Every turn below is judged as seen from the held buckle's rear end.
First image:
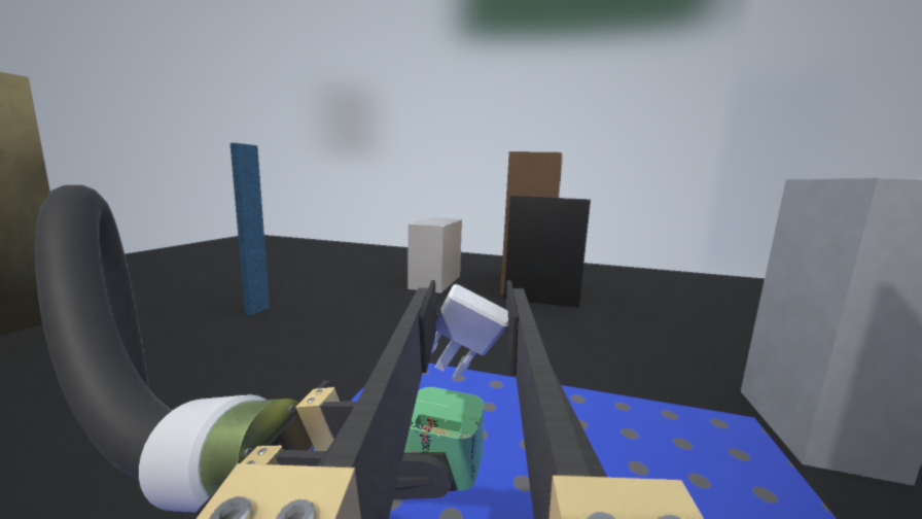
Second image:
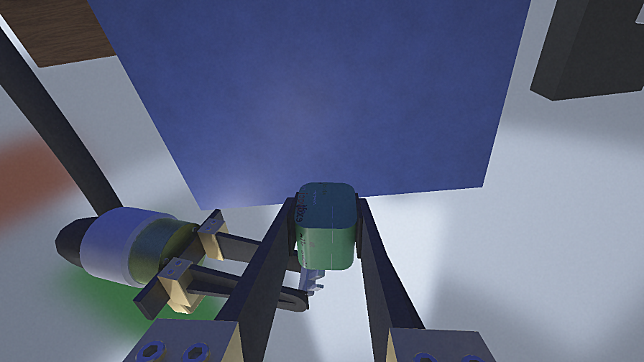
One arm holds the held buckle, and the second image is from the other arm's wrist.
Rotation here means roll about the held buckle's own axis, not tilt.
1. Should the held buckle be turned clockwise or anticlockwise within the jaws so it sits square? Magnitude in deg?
17° anticlockwise
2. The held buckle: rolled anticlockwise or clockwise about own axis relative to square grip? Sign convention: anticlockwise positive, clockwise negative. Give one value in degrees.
-17
